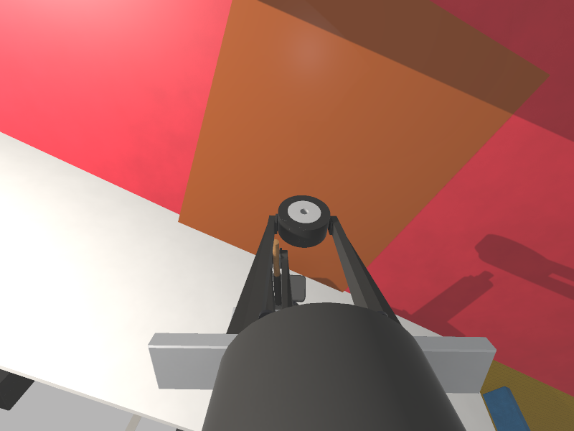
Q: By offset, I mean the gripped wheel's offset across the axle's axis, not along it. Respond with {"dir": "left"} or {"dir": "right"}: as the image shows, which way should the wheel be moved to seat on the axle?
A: {"dir": "left"}

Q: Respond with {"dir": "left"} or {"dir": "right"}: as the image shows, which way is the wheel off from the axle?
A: {"dir": "right"}

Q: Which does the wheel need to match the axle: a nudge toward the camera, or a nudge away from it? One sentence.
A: It needs a nudge toward the camera.
